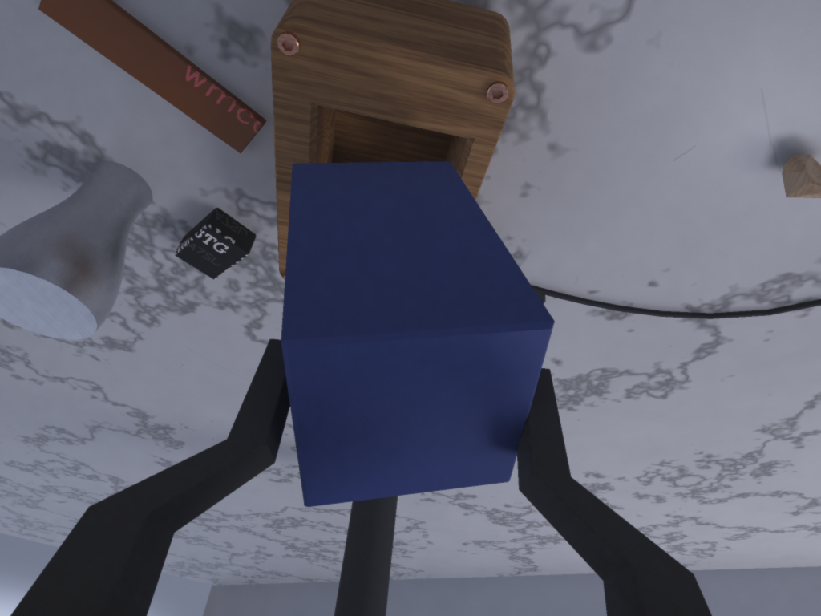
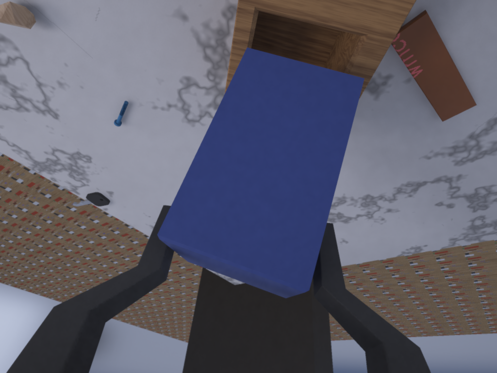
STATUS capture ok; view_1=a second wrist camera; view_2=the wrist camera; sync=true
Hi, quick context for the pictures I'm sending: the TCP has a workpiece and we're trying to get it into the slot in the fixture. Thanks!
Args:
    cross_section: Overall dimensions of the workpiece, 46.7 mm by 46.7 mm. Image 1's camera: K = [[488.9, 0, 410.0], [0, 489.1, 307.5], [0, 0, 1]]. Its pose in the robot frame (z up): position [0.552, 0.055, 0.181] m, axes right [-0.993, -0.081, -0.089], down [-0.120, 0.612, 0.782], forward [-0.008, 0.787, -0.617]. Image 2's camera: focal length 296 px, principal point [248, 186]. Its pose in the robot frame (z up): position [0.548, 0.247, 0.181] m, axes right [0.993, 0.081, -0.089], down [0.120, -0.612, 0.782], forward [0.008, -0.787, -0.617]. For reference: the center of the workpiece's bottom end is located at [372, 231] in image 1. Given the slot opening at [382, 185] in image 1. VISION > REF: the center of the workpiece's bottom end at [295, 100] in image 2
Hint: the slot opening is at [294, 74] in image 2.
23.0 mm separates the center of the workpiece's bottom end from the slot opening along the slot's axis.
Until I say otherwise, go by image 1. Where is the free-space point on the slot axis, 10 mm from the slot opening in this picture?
[378, 204]
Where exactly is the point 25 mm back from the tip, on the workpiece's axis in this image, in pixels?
[382, 272]
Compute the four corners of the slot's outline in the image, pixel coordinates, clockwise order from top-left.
[317, 108], [467, 141], [433, 246], [312, 222]
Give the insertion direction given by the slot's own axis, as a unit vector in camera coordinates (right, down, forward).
[0.09, -0.78, 0.62]
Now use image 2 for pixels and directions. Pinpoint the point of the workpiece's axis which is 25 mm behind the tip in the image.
[279, 145]
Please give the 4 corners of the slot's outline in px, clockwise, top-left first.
[258, 12], [362, 38], [321, 120], [240, 102]
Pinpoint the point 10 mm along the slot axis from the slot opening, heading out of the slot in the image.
[294, 85]
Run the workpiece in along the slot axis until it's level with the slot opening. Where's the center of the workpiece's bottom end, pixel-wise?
[295, 72]
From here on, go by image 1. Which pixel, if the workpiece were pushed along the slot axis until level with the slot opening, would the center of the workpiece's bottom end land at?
[381, 187]
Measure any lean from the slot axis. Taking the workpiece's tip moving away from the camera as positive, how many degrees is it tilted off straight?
17.9°
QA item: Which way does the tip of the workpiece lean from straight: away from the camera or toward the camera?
The tip leans 17.9° away from the camera.
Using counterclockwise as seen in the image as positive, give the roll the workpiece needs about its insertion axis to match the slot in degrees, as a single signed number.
-7.3
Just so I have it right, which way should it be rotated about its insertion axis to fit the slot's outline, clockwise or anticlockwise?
Clockwise
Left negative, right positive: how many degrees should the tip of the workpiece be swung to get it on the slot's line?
11.2°
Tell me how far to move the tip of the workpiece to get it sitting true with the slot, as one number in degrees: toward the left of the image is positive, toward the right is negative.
-11.2°
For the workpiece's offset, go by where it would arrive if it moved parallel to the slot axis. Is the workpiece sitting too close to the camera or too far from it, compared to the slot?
Too far
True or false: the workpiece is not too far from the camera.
False
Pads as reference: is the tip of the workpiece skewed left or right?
left
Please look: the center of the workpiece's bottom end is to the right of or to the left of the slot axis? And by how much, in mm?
0.2 mm left
